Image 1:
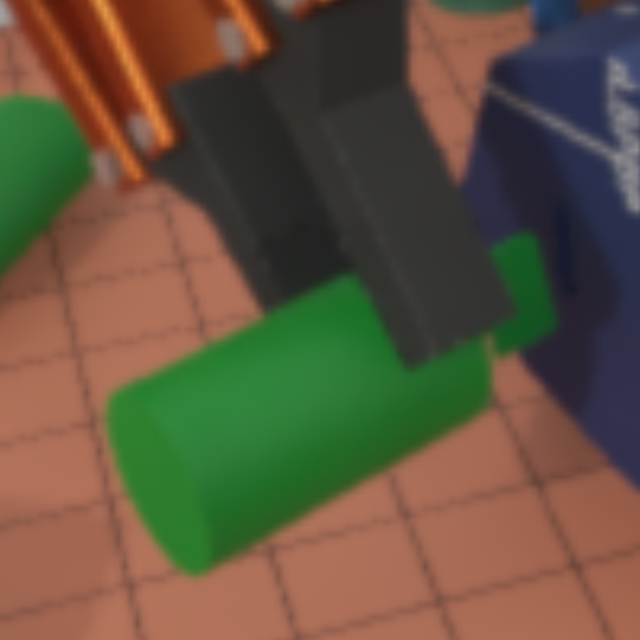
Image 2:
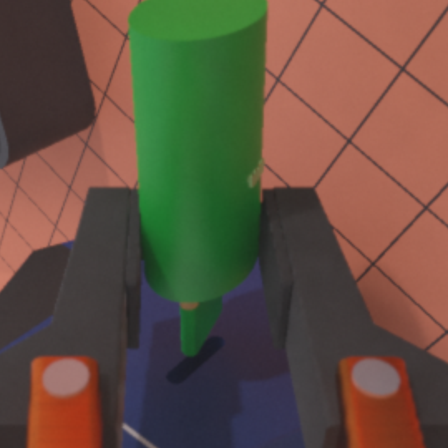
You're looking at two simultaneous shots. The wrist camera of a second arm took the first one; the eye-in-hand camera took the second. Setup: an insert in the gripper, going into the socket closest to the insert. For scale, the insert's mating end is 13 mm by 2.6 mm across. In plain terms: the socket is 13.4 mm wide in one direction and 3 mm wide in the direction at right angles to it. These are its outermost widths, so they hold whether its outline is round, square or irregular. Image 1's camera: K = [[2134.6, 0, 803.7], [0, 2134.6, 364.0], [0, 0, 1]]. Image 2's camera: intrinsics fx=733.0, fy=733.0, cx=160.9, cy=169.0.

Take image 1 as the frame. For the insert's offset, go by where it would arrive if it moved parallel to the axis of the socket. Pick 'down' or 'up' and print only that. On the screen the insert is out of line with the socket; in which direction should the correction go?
up
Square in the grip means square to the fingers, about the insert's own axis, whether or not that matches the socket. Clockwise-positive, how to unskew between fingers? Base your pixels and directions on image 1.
-25°
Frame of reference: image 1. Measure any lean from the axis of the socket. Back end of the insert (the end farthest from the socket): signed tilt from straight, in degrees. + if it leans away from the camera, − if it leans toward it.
-3°
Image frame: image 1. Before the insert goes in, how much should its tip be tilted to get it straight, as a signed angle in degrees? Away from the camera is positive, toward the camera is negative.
-3°
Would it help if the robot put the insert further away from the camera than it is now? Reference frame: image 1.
No
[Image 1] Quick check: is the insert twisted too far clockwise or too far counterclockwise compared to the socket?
counterclockwise
